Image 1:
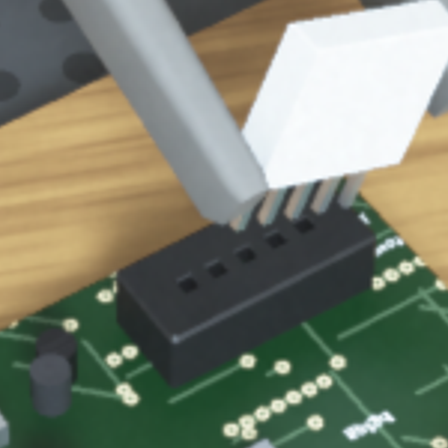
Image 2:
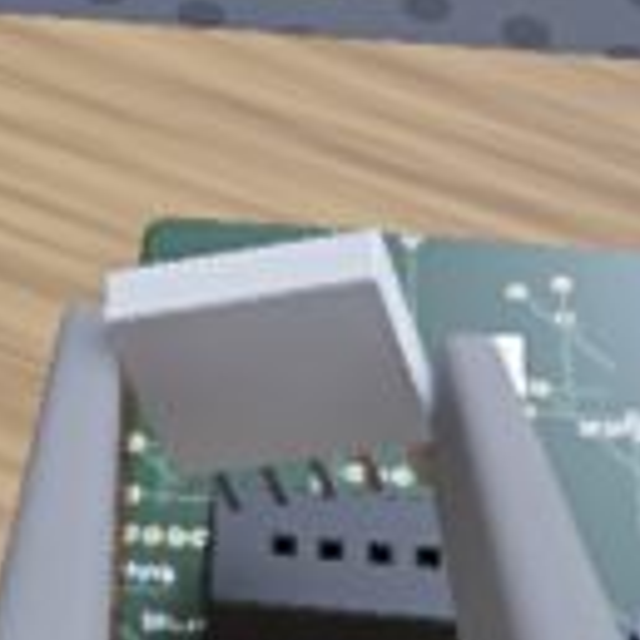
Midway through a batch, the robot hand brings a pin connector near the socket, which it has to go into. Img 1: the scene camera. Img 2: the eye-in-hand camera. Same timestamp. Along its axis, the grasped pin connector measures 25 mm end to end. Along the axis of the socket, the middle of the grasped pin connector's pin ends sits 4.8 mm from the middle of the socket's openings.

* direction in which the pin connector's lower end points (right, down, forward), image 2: [0.35, 0.65, 0.67]
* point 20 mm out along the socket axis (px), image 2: [419, 387]
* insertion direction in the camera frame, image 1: [0.06, 0.68, 0.73]
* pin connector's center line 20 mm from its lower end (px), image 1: [361, 60]
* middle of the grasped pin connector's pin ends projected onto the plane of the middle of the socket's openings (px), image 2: [323, 530]
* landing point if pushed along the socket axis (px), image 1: [290, 246]
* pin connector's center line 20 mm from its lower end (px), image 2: [256, 317]

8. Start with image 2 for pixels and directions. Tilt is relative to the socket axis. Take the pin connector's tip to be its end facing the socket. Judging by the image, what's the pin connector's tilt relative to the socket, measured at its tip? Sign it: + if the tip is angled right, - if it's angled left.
21°

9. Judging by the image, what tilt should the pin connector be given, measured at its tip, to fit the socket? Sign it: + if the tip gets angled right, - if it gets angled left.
-21°
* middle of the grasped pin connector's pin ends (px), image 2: [330, 493]
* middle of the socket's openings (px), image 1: [246, 253]
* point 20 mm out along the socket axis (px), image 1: [250, 119]
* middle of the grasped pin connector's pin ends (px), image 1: [291, 215]
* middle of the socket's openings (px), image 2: [380, 553]

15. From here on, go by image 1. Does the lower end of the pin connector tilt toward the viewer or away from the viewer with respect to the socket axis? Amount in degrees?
toward, 12°

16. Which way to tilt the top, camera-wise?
Toward the camera.
